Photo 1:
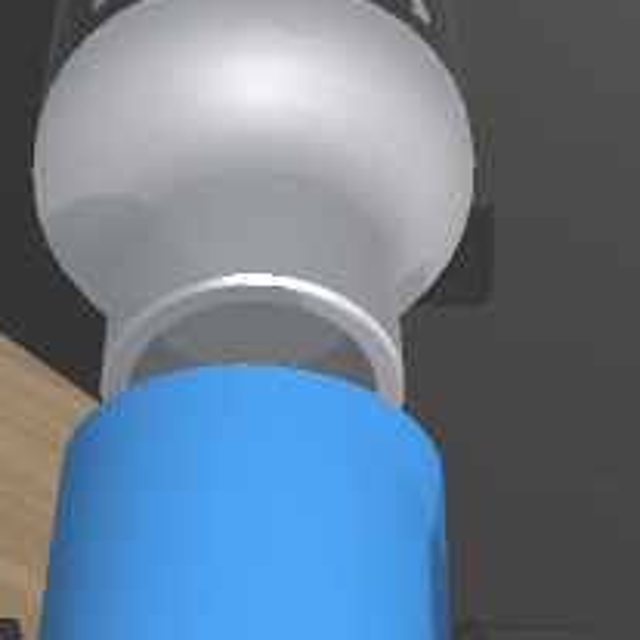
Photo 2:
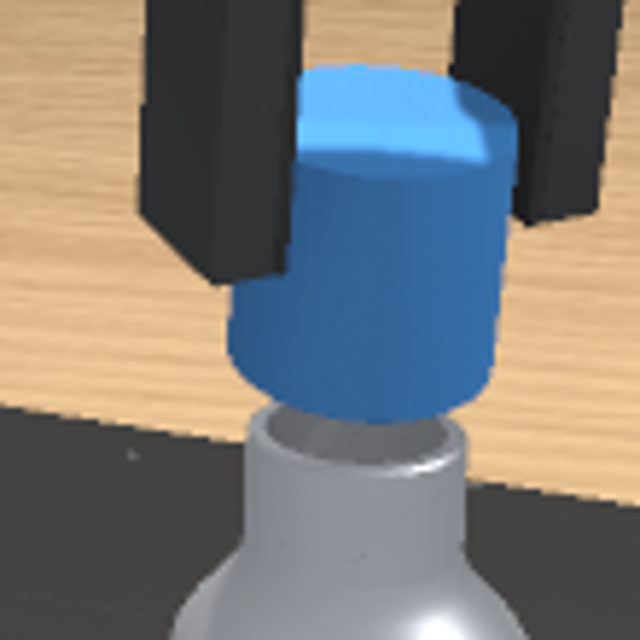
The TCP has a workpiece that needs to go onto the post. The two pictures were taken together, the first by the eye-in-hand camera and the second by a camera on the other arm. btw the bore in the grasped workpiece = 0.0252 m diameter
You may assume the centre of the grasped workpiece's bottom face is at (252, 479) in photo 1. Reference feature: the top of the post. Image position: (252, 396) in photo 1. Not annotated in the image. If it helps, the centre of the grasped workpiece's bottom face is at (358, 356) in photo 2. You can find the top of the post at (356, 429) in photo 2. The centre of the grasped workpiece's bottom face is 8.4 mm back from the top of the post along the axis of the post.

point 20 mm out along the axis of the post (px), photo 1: (251, 609)
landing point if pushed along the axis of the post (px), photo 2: (356, 429)
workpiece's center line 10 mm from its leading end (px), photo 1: (246, 604)
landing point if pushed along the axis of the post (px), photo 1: (253, 396)
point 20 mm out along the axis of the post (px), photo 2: (361, 253)
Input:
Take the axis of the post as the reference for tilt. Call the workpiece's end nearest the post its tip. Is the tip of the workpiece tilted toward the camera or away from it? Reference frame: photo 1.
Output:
toward
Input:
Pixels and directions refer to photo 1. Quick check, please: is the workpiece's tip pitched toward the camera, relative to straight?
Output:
Yes
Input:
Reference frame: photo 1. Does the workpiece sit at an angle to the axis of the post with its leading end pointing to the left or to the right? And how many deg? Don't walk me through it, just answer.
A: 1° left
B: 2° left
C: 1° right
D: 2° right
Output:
D
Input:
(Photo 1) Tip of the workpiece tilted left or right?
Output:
Right
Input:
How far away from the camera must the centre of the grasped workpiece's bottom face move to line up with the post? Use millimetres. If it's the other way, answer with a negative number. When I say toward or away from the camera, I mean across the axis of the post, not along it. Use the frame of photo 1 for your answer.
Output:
0.0
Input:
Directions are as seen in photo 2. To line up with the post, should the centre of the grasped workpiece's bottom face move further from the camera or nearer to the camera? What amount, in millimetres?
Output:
0.0 mm
